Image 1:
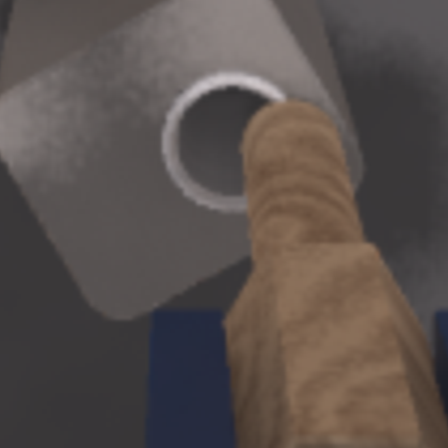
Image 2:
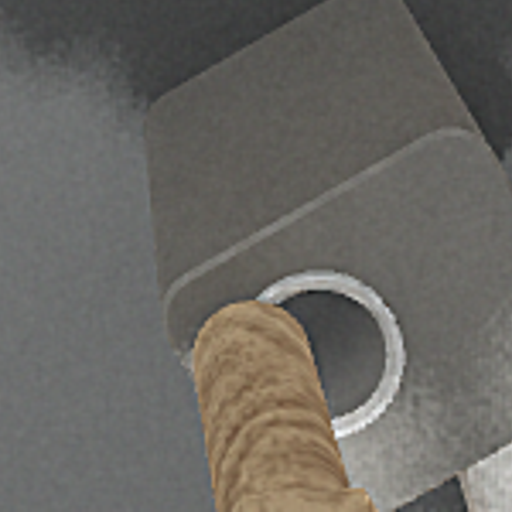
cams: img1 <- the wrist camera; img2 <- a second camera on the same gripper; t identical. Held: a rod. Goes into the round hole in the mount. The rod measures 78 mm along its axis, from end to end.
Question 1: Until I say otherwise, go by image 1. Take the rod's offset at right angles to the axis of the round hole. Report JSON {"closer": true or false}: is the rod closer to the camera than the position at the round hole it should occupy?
{"closer": false}
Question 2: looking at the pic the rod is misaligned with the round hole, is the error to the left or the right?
to the right
